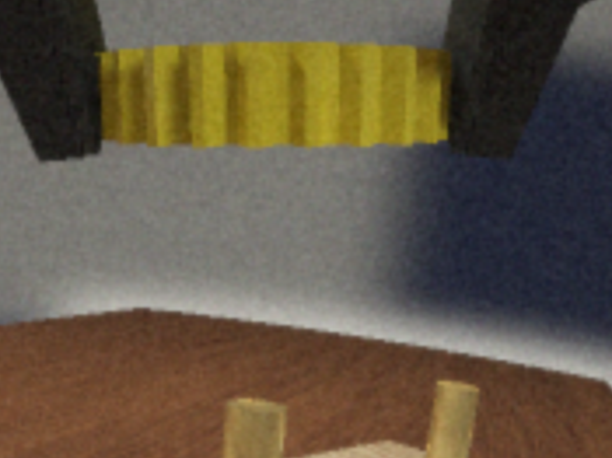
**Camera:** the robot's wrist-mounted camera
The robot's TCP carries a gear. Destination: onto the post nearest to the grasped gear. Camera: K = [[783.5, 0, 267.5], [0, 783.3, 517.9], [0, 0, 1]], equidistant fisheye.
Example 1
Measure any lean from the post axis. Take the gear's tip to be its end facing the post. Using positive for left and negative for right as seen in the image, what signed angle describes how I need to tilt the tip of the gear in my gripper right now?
6°

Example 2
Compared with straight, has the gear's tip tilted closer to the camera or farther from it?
Farther from the camera.

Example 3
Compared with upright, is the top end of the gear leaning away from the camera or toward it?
toward

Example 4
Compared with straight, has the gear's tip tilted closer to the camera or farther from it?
Farther from the camera.

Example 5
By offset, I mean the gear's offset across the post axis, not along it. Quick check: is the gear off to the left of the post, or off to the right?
It's off to the left.

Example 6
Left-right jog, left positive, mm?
-2 mm

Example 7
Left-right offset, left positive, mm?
2 mm
